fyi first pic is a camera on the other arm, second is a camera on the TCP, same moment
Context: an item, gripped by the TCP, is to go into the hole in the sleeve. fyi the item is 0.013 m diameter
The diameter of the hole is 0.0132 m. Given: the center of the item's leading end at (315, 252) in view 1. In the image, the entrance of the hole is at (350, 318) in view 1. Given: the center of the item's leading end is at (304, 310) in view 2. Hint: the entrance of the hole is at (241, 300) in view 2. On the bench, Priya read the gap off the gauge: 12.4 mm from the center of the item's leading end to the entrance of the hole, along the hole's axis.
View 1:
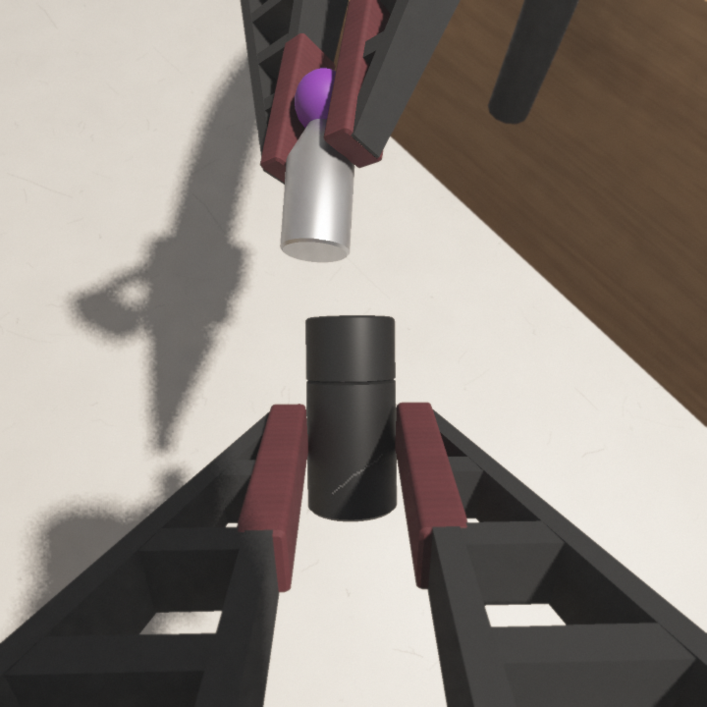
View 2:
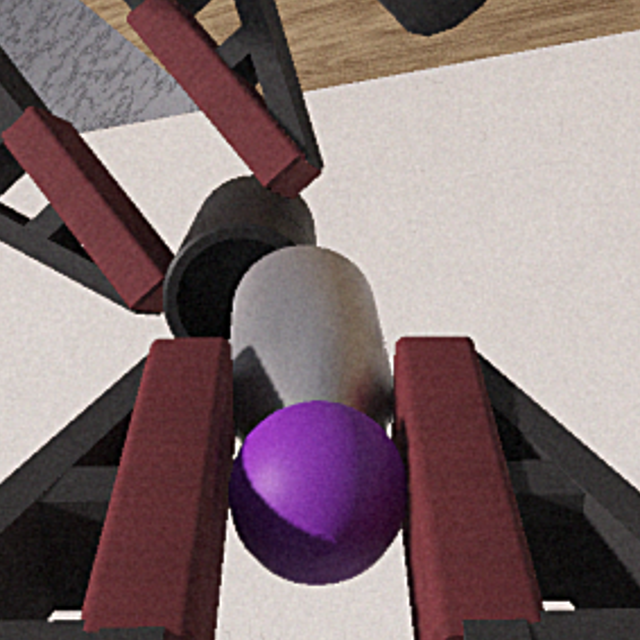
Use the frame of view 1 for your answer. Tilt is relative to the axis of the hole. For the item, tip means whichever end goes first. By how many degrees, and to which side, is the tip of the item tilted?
4° to the left
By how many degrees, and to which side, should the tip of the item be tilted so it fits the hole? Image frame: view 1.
4° to the right
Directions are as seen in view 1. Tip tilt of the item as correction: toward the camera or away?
As correction, the tip should be tilted 6° away from the camera.
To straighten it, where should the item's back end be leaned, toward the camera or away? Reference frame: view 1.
It should be leaned toward the camera.
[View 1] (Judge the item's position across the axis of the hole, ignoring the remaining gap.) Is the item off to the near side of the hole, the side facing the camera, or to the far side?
far
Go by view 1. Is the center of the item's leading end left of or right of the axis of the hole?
left
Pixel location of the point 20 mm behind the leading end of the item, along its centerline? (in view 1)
(321, 151)
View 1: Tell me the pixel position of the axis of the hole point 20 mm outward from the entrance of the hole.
(348, 207)
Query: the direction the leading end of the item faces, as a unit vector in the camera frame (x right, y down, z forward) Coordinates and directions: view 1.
[-0.05, 0.99, -0.11]
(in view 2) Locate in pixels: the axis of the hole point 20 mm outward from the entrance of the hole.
(228, 363)
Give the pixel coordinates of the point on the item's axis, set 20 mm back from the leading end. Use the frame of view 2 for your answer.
(312, 417)
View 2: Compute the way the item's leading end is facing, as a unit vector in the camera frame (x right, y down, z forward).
[-0.08, -0.33, 0.94]
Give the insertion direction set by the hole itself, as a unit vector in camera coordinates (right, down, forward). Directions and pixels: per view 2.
[-0.05, -0.20, 0.98]
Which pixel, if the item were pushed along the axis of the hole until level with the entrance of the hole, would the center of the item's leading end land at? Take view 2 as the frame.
(303, 277)
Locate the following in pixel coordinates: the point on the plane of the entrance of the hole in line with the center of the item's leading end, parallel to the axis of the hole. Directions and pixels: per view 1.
(315, 319)
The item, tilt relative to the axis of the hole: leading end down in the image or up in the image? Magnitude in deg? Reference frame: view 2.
8° up
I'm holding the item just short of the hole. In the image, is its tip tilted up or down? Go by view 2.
Up
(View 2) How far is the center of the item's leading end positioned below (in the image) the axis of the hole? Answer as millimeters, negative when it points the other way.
-2.4
